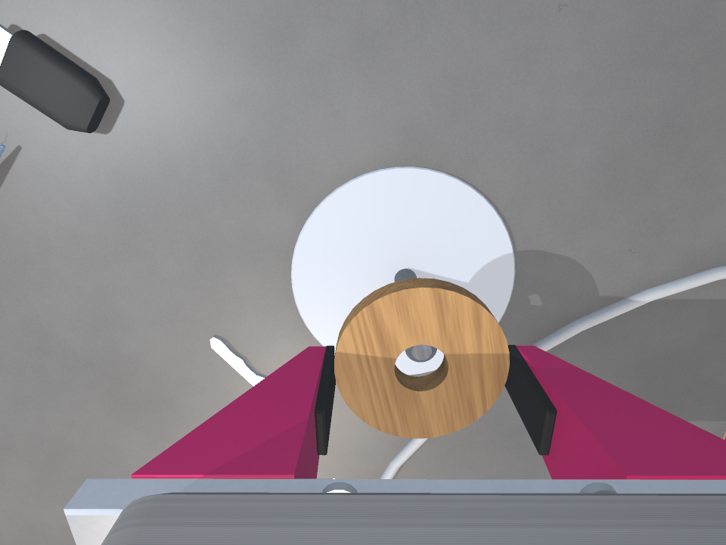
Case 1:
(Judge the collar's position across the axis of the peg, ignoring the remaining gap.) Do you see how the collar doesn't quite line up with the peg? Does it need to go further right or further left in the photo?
It needs to go further right.
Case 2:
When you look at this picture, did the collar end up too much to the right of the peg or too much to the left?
left
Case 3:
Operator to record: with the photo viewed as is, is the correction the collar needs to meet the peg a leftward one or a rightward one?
Rightward
